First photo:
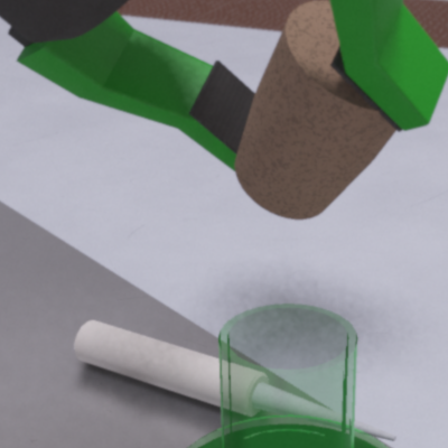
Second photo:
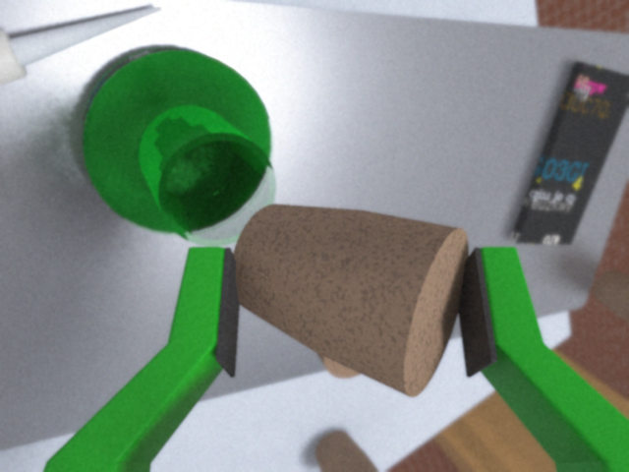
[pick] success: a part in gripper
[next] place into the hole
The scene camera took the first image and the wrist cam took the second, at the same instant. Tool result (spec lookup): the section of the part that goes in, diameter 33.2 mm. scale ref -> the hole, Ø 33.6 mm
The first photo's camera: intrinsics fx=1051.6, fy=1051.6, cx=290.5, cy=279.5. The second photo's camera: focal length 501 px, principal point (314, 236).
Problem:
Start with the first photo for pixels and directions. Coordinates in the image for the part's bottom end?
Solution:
(283, 178)
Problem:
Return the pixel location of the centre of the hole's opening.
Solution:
(287, 337)
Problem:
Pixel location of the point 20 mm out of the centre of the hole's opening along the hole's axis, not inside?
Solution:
(287, 272)
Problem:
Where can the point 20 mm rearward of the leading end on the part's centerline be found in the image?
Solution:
(314, 125)
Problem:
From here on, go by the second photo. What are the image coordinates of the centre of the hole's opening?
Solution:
(220, 192)
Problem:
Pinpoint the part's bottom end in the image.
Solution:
(266, 257)
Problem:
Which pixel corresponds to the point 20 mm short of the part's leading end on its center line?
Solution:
(337, 280)
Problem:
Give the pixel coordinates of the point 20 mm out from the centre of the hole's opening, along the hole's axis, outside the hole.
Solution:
(238, 214)
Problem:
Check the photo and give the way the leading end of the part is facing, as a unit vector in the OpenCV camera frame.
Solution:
[-0.84, -0.24, 0.49]
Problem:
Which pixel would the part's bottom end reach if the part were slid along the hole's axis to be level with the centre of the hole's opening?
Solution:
(217, 194)
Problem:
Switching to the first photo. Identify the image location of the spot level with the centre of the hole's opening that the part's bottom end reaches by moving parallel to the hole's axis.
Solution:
(283, 336)
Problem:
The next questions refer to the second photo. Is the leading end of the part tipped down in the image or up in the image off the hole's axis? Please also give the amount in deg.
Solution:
0°
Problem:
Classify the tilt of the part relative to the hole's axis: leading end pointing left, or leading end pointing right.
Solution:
left
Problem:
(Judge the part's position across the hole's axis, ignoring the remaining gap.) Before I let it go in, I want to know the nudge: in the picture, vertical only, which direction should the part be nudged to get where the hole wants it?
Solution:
Up
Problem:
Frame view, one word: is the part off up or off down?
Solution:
down
